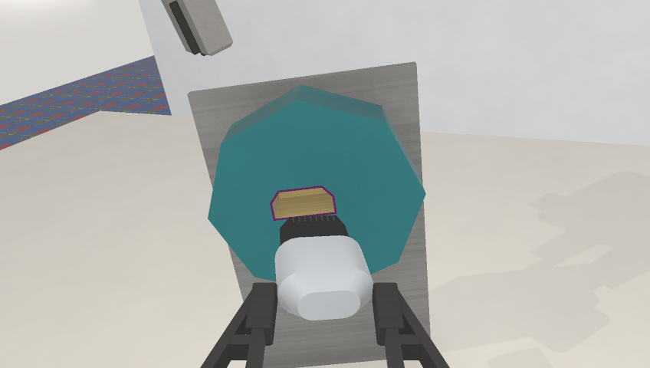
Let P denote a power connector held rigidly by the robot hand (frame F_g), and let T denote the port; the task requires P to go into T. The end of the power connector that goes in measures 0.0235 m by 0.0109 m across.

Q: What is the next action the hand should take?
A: Swing the power connector's tail end 8 deg left, pivoting on its tip. Twist it 9 deg counterclockwise, as seen from its tail end. Move the power connector 4.7 mm left and 1.0 mm away from the camera. Then slide it straight in.

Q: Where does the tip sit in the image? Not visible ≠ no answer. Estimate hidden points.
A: (312, 228)

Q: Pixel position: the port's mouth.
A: (302, 202)

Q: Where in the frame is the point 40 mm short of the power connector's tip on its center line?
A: (328, 300)

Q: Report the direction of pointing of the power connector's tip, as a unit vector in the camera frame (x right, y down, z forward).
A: [-0.13, -0.43, 0.89]

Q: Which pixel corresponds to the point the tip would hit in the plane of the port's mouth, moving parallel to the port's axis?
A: (314, 201)

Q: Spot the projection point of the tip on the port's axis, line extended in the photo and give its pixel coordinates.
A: (299, 230)
